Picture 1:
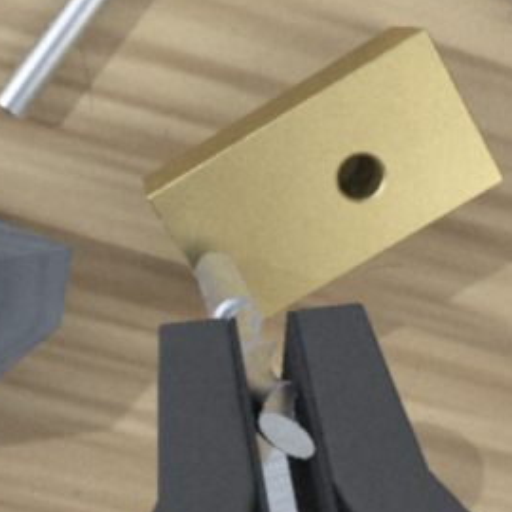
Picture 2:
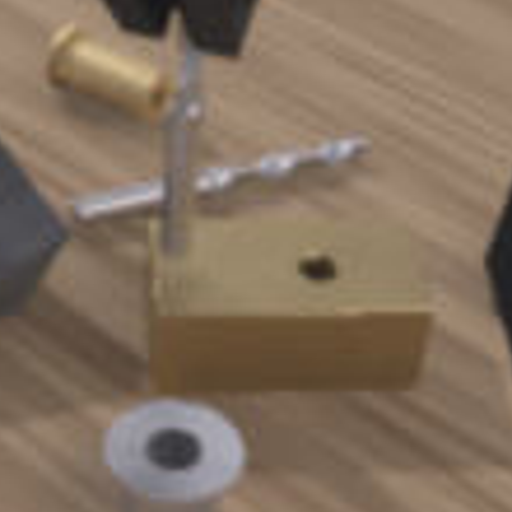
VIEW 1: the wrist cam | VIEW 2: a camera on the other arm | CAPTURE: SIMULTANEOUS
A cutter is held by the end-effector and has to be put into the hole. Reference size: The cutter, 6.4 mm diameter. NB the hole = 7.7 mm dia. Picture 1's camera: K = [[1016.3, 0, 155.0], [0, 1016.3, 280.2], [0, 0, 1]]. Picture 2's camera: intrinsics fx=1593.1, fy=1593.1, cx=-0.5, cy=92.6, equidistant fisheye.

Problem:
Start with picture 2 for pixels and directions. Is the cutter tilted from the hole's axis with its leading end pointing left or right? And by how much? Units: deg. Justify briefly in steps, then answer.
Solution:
Leading end at [174, 250]
30 mm back along its center line: [186, 116]
If it were straight, that would be at [185, 119]
The difference has a component of 0.1 px right
At about 5.54 px/mm, that's 0.1 / 5.54 = 0.0 mm
Its tail end leans asin(0.0 / 30) = 0° that way
=> 0 degrees
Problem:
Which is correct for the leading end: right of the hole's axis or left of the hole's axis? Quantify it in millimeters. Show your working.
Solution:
Leading end at [174, 250], hole at [318, 267]
Gap along the axis ≈ 4.0 mm
Pushed straight in, it lands at [173, 266]
Its miss has a component of 144.7 px left
Scale that way ≈ 5.17 px/mm
Offset = 144.7 / 5.17 = 28.0 mm
=> Left, 28.0 mm
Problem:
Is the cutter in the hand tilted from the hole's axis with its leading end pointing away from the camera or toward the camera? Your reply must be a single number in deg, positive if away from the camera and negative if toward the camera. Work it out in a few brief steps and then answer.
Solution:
Leading end at [174, 250]
30 mm back along its center line: [186, 116]
If it were straight, that would be at [185, 119]
The difference has a component of 3.4 px away from the camera
At about 3.09 px/mm, that's 3.4 / 3.09 = 1.1 mm
Its tail end leans asin(1.1 / 30) = 2° that way, so its leading end points toward the camera
=> -2
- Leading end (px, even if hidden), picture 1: [215, 269]
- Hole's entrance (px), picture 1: [361, 177]
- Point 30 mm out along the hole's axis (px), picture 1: [413, 211]
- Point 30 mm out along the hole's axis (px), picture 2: [338, 140]
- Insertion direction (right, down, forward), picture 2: [0.00, 0.84, 0.54]
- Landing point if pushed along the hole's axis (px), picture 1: [212, 264]
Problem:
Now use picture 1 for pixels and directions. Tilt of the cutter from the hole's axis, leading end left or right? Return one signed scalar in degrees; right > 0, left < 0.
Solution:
1
